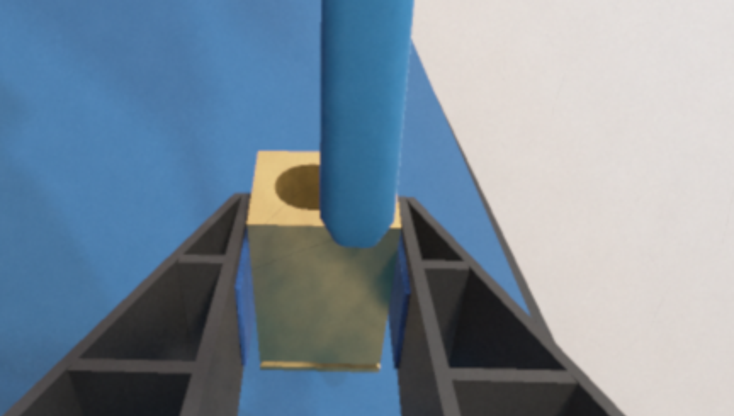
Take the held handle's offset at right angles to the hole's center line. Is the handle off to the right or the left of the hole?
It's off to the right.

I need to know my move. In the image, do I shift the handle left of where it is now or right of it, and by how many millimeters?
Left of it, 5.2 mm

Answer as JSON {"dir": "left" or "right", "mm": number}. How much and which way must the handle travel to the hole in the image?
{"dir": "left", "mm": 5.2}

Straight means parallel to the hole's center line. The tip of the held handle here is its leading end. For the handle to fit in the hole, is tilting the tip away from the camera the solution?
Yes

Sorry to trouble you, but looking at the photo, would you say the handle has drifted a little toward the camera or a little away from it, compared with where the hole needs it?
toward
